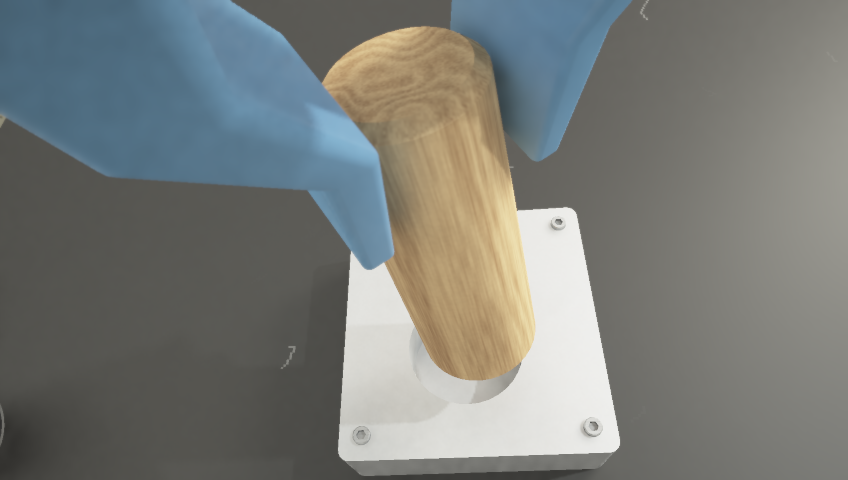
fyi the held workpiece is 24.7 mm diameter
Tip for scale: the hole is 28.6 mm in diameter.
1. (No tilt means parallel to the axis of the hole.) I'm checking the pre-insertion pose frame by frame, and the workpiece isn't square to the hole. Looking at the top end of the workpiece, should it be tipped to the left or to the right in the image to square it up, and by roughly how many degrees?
To the right, about 8°
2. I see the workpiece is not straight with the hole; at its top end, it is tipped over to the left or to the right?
It is tipped to the left.
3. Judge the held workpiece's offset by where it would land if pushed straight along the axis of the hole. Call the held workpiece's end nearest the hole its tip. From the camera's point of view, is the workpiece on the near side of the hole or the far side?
The near side.
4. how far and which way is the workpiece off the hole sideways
4 mm right
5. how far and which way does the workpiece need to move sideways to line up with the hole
4 mm left
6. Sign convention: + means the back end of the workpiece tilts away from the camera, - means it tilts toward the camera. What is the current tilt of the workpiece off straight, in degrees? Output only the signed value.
+8
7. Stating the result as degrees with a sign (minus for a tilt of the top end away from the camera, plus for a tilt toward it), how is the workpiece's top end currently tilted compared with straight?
-8°
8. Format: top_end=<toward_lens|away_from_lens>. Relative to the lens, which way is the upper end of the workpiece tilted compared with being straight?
top_end=away_from_lens
